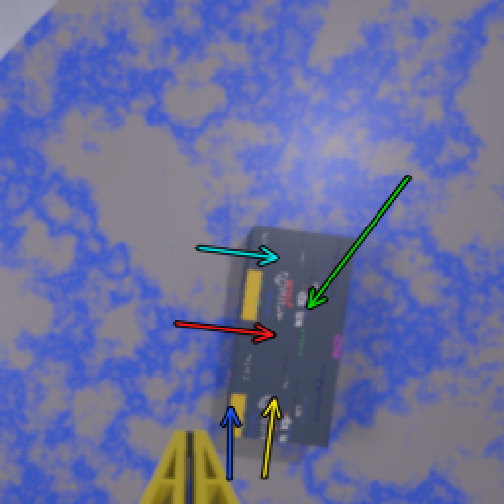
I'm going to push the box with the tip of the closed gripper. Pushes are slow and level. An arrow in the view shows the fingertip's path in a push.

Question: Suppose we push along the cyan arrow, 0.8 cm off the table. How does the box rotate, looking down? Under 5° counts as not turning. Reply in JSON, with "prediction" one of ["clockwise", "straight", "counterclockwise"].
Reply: {"prediction": "clockwise"}
